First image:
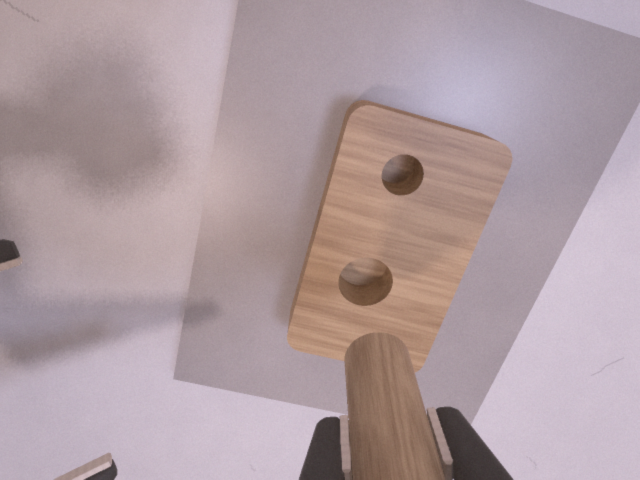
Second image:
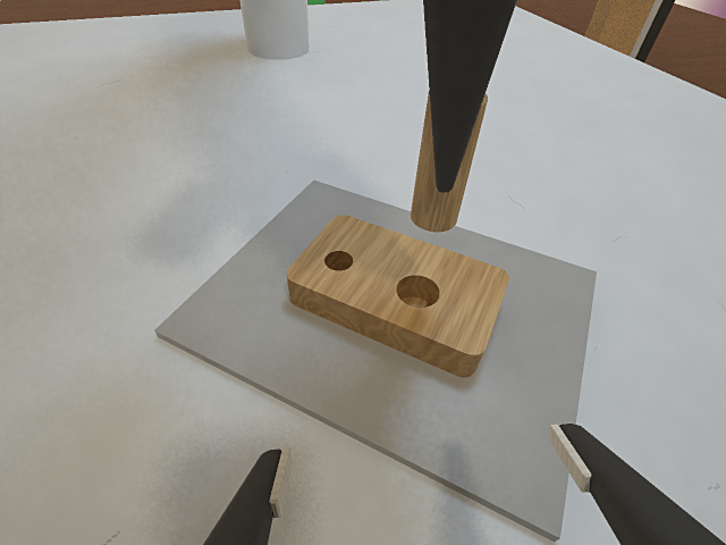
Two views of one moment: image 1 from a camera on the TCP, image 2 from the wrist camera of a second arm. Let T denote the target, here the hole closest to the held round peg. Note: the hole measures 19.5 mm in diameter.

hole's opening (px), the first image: (365, 282)
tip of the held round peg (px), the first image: (376, 359)
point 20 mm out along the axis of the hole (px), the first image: (371, 312)
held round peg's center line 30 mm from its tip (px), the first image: (393, 453)
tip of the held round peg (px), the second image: (433, 216)
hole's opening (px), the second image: (418, 290)
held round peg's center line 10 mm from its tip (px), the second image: (438, 194)
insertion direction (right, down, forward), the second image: [-0.04, 0.69, 0.72]
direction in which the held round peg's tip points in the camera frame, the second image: [-0.04, 0.70, 0.72]
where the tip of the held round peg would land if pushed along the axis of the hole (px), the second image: (418, 292)
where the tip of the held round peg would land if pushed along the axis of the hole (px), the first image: (363, 283)
